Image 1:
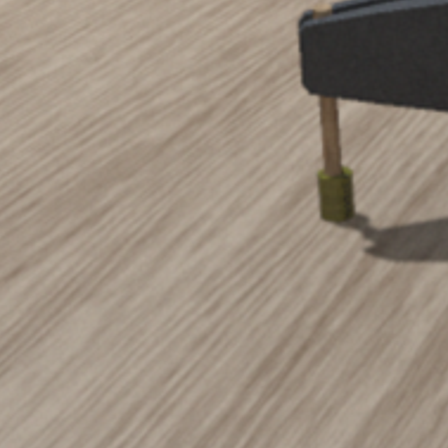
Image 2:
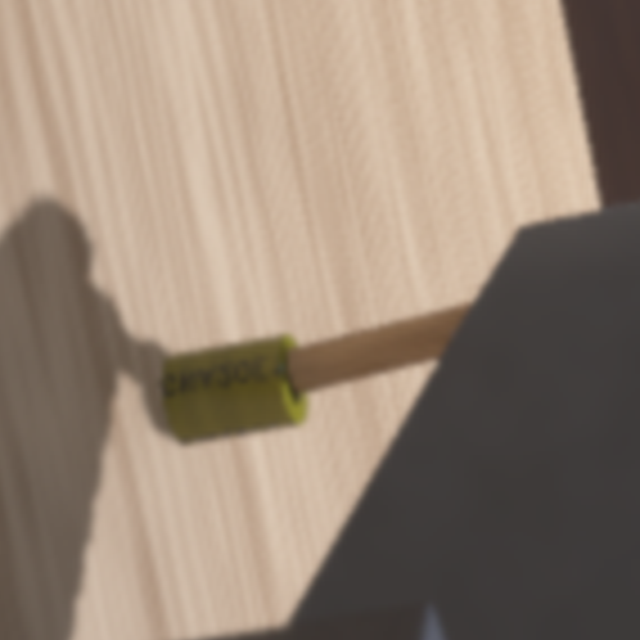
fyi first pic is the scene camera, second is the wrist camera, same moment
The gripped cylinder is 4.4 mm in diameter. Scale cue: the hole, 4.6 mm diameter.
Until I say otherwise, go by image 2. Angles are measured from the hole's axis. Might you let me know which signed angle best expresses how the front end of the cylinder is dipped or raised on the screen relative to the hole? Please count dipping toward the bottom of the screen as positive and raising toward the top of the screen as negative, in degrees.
+4°
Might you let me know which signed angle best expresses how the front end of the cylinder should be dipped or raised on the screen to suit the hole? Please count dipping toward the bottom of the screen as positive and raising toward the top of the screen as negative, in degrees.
-4°
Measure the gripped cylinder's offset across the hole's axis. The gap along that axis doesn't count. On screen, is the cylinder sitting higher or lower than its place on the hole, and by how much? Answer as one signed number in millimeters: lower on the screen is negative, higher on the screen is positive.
+1 mm
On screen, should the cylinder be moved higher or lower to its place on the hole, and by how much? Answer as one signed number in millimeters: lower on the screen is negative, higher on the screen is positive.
-1 mm
